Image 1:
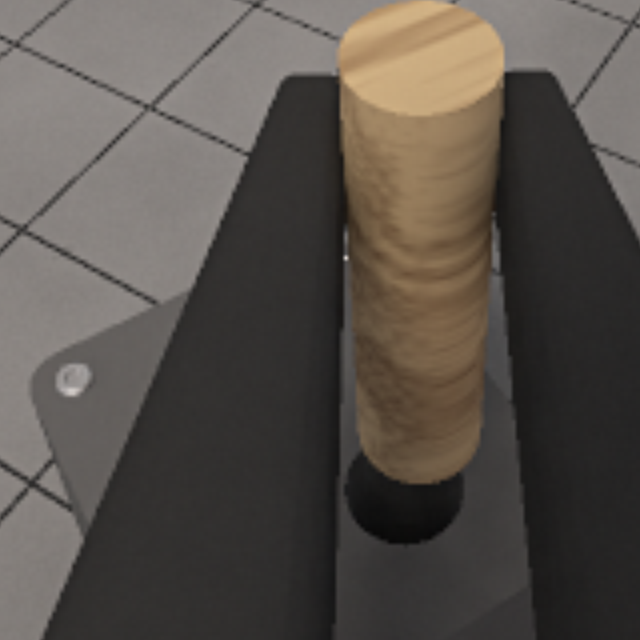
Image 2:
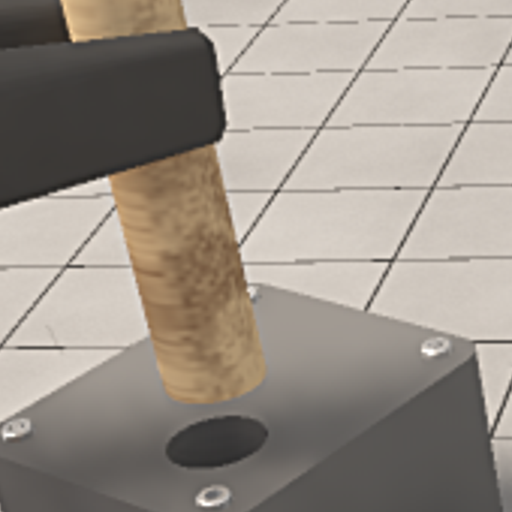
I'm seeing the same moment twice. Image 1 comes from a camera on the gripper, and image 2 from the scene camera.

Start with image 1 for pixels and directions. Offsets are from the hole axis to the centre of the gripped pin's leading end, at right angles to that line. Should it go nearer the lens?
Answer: Yes

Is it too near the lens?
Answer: No

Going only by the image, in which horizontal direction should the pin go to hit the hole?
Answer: Leftward
